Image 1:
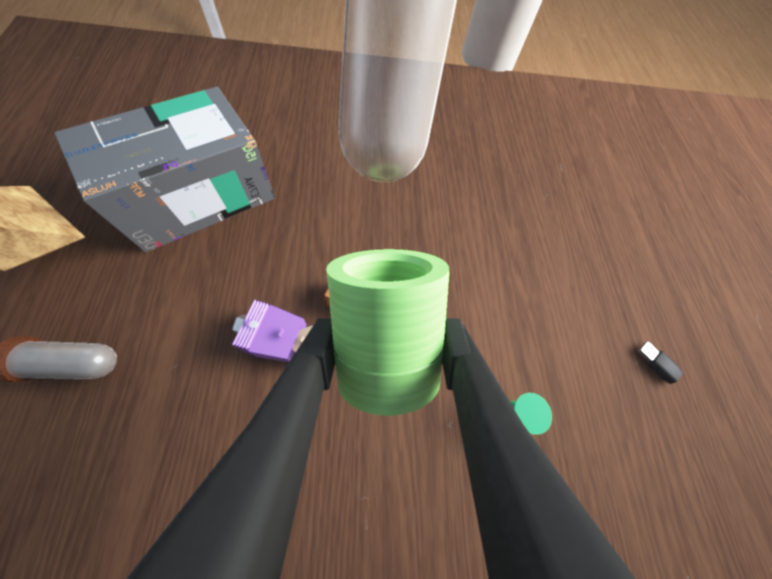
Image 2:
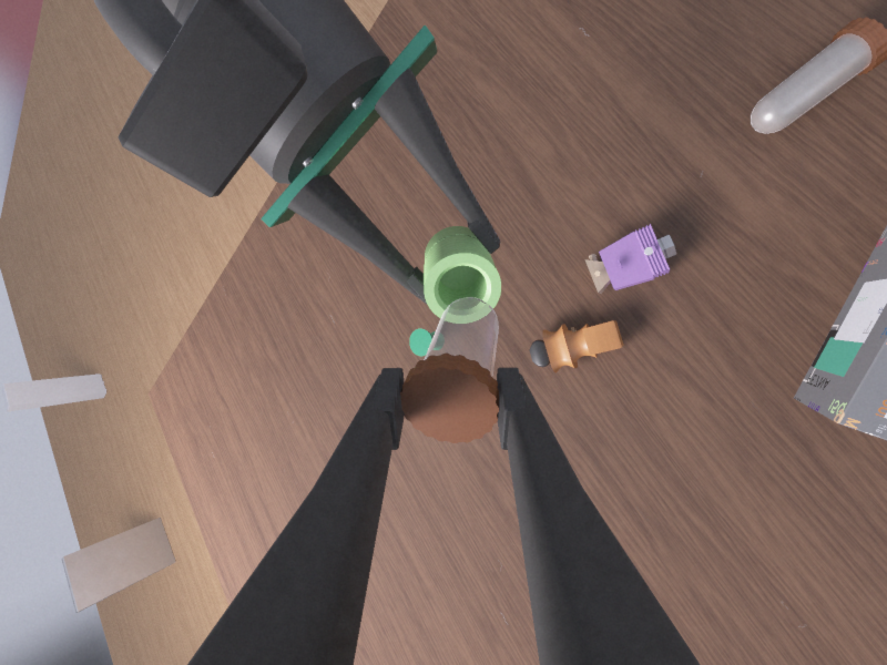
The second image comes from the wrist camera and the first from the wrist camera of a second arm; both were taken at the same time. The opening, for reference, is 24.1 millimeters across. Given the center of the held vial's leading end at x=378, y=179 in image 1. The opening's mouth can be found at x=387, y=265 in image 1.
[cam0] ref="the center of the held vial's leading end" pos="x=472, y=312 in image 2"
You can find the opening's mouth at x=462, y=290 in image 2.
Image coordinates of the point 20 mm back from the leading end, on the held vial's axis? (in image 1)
x=388, y=96

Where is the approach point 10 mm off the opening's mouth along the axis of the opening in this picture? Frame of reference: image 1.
x=387, y=234

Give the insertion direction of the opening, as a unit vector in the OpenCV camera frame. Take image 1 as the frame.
[0.00, 0.91, 0.40]

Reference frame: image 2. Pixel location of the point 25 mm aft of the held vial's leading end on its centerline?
x=464, y=344

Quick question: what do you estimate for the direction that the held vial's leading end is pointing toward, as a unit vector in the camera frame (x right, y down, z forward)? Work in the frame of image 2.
[0.17, -0.53, 0.83]

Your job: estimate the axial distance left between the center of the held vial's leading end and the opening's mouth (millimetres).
25.3

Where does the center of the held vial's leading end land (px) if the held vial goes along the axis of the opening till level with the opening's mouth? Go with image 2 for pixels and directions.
x=467, y=287

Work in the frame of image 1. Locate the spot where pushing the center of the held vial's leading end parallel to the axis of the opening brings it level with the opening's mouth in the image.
x=379, y=265

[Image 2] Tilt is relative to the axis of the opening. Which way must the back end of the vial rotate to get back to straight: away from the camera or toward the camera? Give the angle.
Away from the camera, 4°

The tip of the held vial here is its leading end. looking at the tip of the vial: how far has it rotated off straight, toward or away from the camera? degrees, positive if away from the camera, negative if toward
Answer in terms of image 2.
+4°

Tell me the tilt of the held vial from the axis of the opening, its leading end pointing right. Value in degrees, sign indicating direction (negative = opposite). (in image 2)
13

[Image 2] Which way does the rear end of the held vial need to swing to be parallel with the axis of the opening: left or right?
Right

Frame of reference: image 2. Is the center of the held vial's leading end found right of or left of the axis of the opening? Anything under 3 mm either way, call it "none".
none

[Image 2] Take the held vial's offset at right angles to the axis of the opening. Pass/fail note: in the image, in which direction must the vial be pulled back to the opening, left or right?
Left

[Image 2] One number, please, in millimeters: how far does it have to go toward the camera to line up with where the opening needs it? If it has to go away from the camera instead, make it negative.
-1.1 mm

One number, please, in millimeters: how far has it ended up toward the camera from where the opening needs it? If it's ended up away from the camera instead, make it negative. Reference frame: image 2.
+1.1 mm

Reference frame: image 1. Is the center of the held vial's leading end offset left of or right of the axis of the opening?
Left

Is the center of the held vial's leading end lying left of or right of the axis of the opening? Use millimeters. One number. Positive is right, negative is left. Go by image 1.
-2.6
